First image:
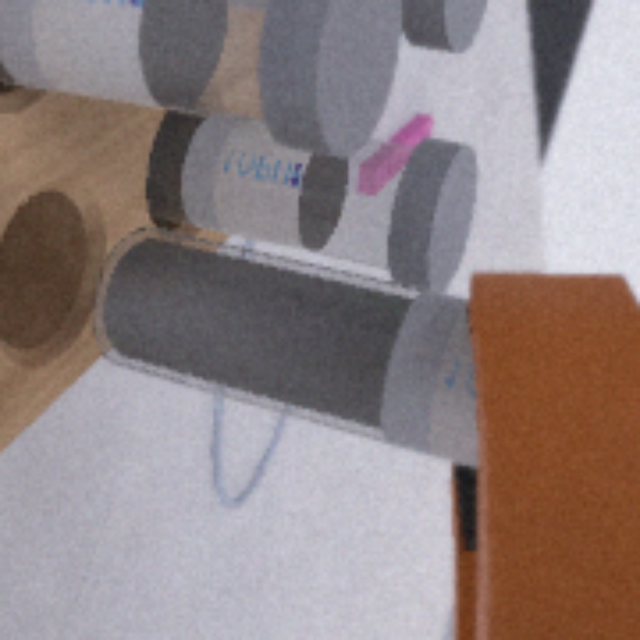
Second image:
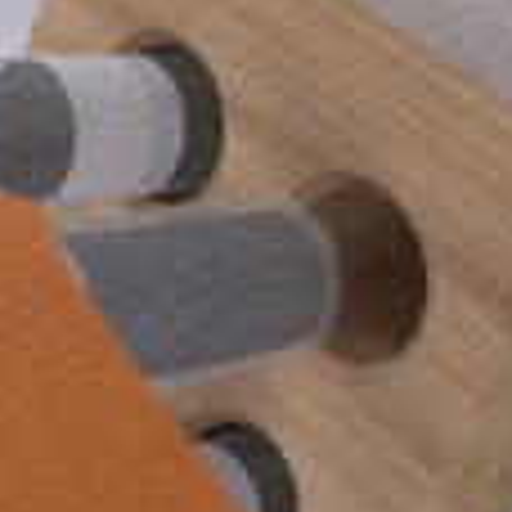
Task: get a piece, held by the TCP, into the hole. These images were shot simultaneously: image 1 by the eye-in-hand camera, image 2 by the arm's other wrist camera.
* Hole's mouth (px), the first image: (51, 273)
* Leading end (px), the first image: (128, 294)
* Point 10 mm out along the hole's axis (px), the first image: (119, 292)
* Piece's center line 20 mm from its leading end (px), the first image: (282, 334)
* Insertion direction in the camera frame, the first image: [-0.92, -0.23, 0.31]
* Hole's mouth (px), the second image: (344, 279)
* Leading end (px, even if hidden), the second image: (282, 277)
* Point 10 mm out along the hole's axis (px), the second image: (288, 290)
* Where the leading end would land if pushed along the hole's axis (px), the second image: (340, 266)
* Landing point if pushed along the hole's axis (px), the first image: (57, 276)
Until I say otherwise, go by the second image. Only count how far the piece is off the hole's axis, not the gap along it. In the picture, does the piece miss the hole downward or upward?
It misses upward in the picture.
